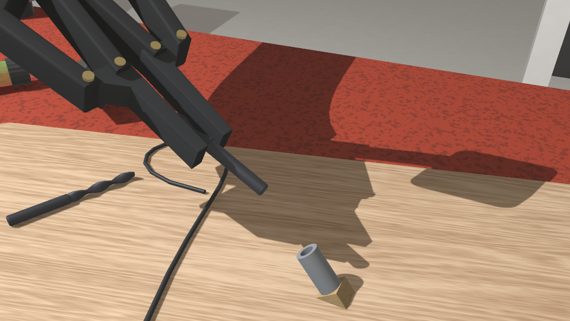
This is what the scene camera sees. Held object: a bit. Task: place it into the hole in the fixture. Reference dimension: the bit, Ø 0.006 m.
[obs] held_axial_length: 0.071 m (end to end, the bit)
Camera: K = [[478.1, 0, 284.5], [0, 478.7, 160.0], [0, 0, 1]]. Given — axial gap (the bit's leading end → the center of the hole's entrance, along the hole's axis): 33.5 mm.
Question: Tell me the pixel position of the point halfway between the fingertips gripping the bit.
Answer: [212, 149]
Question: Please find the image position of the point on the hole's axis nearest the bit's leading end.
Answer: [265, 189]
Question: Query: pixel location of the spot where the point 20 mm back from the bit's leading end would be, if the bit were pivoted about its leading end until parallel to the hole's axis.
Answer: [238, 152]
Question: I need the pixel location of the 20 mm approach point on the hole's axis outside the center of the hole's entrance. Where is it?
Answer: [282, 214]
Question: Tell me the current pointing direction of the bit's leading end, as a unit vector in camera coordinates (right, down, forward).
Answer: [0.77, 0.62, -0.12]
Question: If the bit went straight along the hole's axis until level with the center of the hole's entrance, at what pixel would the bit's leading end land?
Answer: [305, 252]
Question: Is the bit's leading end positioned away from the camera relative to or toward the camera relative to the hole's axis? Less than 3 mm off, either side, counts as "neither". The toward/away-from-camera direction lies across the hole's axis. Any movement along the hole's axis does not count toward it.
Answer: neither
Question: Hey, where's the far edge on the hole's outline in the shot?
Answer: [305, 248]
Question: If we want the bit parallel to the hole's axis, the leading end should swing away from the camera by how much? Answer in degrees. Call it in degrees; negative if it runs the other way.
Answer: 20
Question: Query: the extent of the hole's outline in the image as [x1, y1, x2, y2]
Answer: [300, 246, 312, 255]
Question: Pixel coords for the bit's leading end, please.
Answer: [264, 190]
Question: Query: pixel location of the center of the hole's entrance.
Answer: [306, 251]
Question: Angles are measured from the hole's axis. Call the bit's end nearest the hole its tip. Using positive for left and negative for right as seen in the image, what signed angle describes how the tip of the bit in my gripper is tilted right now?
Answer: -17°
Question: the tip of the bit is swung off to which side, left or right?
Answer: right
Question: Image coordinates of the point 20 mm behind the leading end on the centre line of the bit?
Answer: [229, 161]
